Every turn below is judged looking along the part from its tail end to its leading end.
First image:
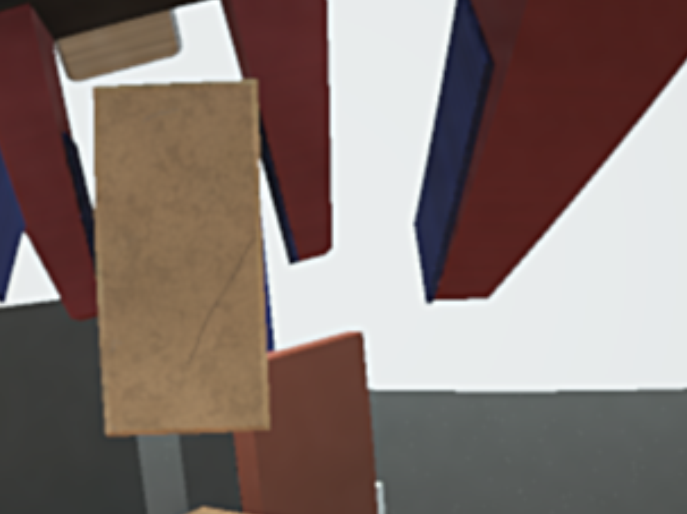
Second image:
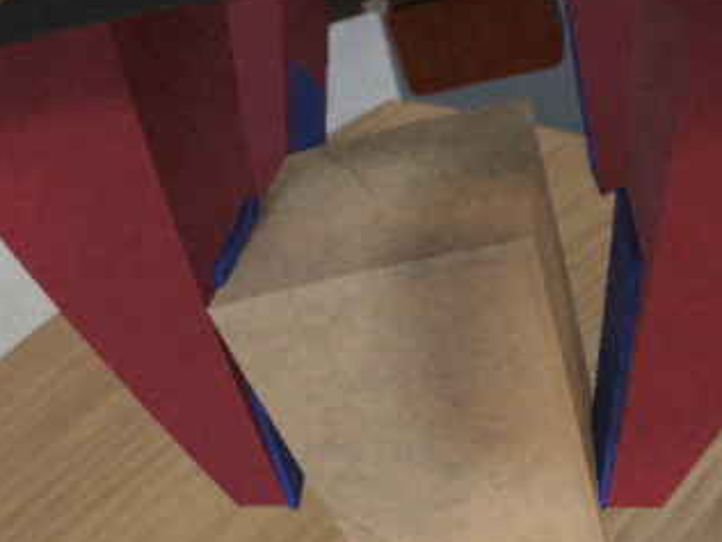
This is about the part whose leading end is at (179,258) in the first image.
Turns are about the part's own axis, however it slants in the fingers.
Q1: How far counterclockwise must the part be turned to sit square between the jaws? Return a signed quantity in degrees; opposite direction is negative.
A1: -13

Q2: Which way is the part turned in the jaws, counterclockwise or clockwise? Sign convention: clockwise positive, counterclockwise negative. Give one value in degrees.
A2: -13
